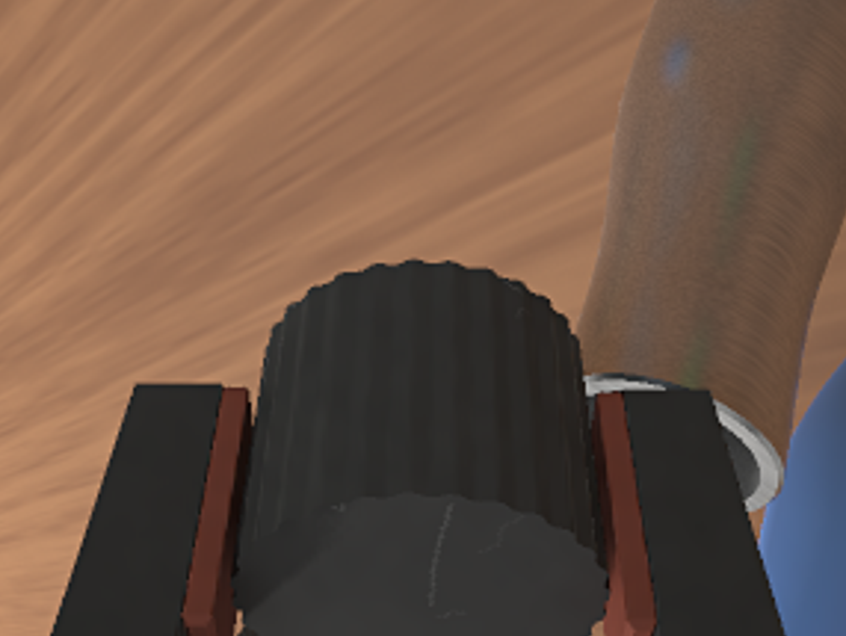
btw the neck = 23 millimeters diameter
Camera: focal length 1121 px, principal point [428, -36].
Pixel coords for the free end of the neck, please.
[662, 450]
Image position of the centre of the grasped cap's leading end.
[423, 366]
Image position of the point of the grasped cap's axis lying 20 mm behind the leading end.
[420, 590]
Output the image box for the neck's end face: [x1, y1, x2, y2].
[553, 380, 777, 515]
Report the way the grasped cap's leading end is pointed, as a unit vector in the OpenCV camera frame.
[0.01, -0.56, 0.83]
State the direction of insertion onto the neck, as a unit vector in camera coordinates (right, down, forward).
[0.36, -0.60, 0.71]
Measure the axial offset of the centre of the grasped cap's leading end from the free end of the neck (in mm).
7.3 mm
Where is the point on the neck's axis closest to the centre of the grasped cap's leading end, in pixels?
[645, 521]
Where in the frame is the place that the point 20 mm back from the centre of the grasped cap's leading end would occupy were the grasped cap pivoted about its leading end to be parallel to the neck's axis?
[330, 583]
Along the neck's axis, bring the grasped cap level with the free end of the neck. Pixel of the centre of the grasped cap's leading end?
[451, 302]
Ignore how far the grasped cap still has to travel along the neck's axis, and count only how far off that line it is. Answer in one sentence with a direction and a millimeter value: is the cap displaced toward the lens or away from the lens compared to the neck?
It is displaced 11.0 mm toward the lens.
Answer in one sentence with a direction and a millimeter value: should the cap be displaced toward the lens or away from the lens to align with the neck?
It should be displaced 11.0 mm away from the lens.
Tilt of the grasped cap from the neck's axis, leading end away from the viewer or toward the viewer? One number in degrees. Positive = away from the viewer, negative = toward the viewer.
+8.1
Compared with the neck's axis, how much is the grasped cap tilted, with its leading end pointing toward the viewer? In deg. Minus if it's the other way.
-8.1
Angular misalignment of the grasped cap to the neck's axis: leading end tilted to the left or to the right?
Left
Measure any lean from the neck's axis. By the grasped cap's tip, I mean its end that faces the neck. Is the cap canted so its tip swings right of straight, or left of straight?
Left
